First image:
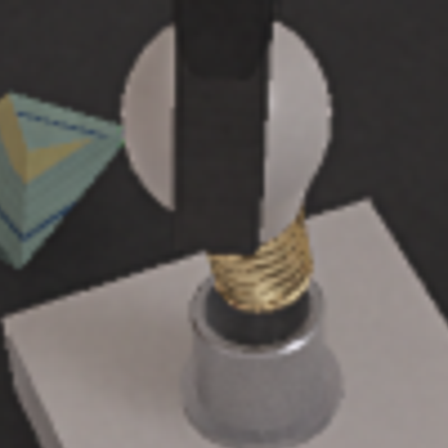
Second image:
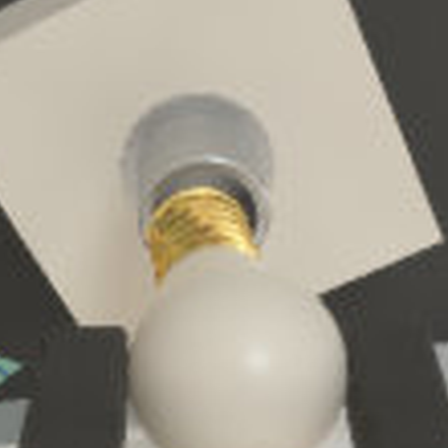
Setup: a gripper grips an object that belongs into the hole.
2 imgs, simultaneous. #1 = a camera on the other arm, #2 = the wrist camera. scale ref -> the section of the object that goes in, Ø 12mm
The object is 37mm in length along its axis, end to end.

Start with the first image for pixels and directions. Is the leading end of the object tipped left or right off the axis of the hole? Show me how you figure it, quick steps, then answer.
Leading end at (264, 274)
10 mm back along its center line: (250, 217)
If it were straight, that would be at (261, 209)
The difference has a component of 11.5 px left
At about 8.86 px/mm, that's 11.5 / 8.86 = 1.3 mm
Its tail end leans asin(1.3 / 10) = 7° that way, so its leading end points right
Answer: right
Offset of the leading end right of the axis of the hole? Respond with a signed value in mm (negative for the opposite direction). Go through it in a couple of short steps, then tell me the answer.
Leading end at (264, 274), hole at (256, 306)
Gap along the axis ≈ 3.9 mm
Pushed straight in, it lands at (265, 298)
Its miss has a component of 9.1 px right
Scale that way ≈ 8.47 px/mm
Offset = 9.1 / 8.47 = 1.1 mm
Answer: 1.1
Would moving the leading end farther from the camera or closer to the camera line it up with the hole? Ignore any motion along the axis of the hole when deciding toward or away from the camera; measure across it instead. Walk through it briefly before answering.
The first image: leading end at (264, 274), hole at (256, 306)
The second image: leading end at (196, 228), hole at (204, 219)
Let g be the gap along the axis, d the offset away from the first image's camera, and s the offset to the right in the first image
s ≈ 1.1 mm
In the first image it looks 3.6 mm out along the axis: 0.7 g + 0.71 d = 3.6
In the second image it looks -1.1 mm across the axis (right is positive): -1.0 d + 0.03 s = -1.1
Solving: g = 4.0 mm, d = 1.1 mm
Answer: closer
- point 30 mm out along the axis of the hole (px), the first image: (246, 104)
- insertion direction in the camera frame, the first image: [0.07, 0.54, 0.84]
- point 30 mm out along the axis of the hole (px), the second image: (224, 361)
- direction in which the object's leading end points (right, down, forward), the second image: [-0.16, -0.68, 0.71]
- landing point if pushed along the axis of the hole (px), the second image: (194, 213)
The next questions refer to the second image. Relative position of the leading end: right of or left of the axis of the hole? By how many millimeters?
1.1 mm left
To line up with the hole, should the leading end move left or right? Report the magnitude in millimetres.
1.1 mm right
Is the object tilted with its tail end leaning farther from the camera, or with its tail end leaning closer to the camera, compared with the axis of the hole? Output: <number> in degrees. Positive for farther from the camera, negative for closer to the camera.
8
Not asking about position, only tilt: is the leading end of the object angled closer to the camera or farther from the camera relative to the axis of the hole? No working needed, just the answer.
closer
